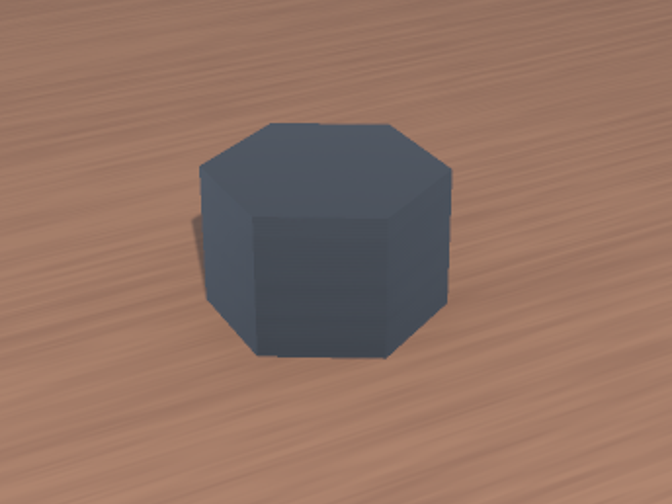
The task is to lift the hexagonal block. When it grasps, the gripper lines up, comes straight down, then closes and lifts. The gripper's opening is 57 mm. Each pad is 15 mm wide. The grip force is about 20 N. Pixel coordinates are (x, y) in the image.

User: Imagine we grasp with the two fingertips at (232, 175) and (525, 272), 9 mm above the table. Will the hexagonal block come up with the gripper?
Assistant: Yes
